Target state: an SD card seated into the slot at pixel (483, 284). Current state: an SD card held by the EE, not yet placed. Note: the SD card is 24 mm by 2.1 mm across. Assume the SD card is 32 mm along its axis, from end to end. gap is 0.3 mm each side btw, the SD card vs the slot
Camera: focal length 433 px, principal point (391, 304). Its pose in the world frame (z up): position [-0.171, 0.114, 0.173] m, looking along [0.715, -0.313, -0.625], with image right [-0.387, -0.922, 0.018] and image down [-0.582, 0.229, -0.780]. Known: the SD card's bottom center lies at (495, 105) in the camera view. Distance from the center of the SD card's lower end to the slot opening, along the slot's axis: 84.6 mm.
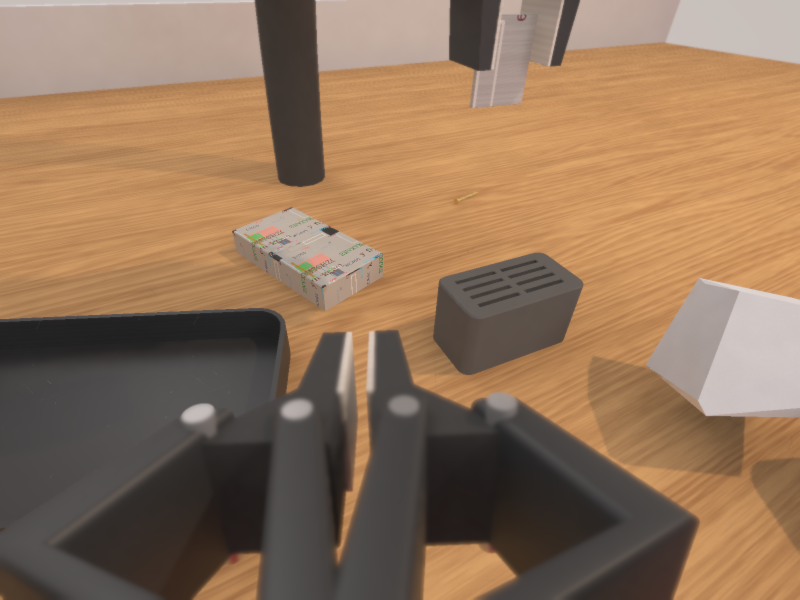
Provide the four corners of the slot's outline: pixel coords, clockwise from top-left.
(461, 288), (500, 277), (503, 280), (464, 291)

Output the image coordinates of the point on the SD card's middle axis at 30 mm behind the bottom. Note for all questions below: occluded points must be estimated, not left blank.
(509, 21)

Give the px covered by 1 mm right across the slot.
1.9

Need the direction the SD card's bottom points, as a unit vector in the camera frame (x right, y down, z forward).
[-0.02, 0.78, 0.62]

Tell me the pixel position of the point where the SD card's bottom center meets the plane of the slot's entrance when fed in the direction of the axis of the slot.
(469, 271)

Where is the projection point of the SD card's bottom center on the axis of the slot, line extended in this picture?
(514, 113)

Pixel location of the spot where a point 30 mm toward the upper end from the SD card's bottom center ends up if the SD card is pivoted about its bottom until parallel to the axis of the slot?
(509, 21)

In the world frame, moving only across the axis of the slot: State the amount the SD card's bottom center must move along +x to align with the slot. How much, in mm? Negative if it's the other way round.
-12.9

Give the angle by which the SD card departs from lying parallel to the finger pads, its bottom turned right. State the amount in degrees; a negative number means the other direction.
0

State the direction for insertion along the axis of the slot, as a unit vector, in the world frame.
[0.00, 0.00, -1.00]

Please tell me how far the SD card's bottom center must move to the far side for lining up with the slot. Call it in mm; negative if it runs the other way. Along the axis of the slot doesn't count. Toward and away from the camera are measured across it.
-9.9

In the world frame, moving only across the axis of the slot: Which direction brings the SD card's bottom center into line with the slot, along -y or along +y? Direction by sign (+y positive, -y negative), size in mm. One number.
-0.6

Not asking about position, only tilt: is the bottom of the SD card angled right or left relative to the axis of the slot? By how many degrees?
0°

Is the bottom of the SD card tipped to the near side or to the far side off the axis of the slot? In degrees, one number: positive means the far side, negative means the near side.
0
